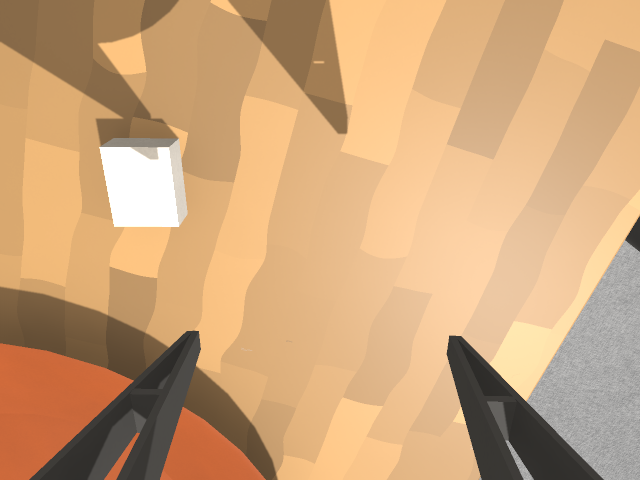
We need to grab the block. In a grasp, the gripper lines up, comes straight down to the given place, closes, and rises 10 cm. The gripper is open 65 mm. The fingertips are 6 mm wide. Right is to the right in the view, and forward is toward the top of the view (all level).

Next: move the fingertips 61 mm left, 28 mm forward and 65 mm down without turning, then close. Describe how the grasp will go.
It's held firmly, and lifts cleanly.

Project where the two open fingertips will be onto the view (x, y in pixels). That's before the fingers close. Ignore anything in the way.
(63, 166) and (245, 169)

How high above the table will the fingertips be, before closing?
9 mm
